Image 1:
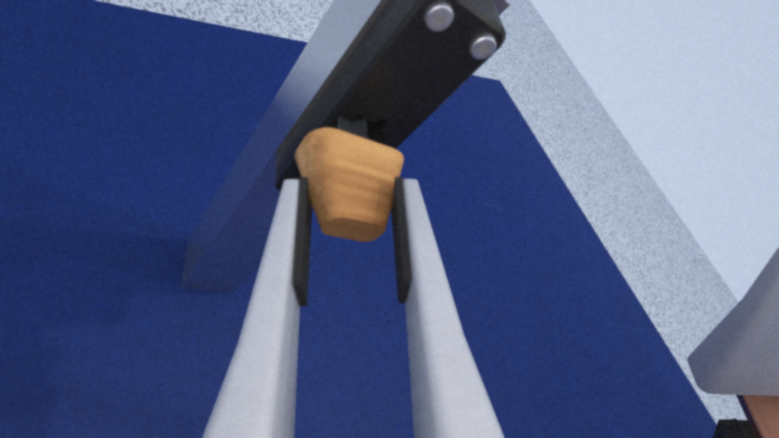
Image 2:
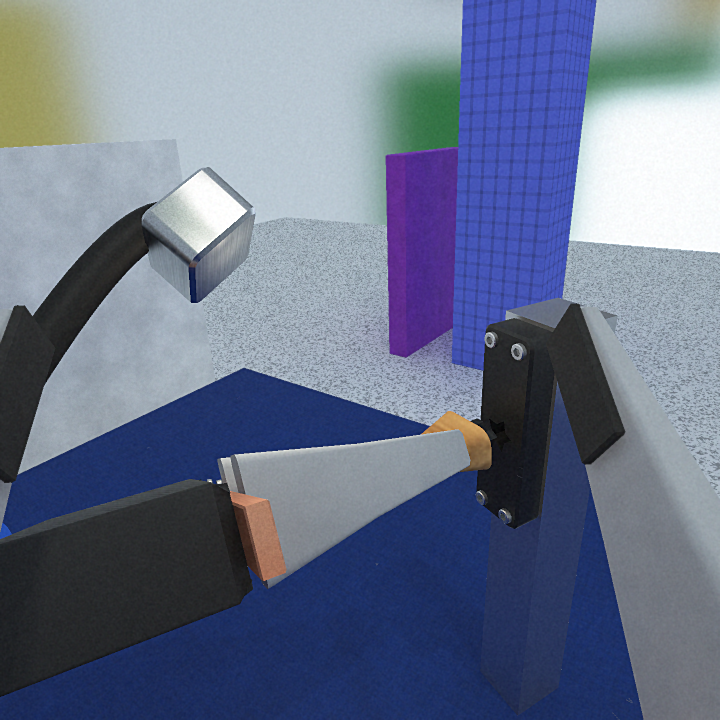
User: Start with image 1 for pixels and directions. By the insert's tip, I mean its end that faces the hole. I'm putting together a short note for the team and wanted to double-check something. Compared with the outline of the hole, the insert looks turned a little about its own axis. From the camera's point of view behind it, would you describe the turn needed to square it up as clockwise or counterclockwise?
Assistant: Clockwise

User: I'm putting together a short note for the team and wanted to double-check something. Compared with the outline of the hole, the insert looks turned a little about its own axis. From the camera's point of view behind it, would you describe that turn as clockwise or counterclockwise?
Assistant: Counterclockwise

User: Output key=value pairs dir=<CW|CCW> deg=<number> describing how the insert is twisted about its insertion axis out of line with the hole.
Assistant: dir=CCW deg=4

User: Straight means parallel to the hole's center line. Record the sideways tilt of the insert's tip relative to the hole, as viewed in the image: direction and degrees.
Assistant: Right, 2°

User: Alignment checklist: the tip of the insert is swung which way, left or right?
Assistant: right

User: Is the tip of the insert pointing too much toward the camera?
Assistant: Yes

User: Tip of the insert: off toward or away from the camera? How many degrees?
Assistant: Toward, 2°

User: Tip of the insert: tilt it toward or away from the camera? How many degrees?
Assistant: Away, 2°

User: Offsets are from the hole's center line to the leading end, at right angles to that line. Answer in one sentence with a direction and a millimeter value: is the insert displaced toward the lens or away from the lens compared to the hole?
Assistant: It is displaced 3 mm toward the lens.

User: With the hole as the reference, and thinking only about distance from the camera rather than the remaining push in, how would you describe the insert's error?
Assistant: Closer to the camera than the target

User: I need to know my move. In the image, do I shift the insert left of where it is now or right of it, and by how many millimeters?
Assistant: Right of it, 5 mm
